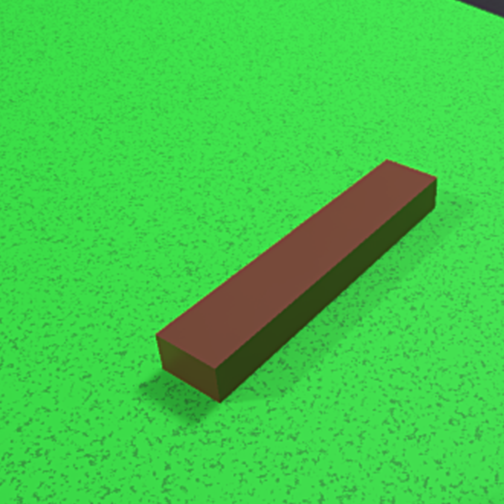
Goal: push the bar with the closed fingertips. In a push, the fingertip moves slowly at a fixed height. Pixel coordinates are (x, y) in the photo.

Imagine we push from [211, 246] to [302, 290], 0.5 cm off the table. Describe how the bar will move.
It slides, and turns counterclockwise by about 30° (seen from above).

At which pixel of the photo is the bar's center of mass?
[317, 261]

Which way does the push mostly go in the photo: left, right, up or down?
right
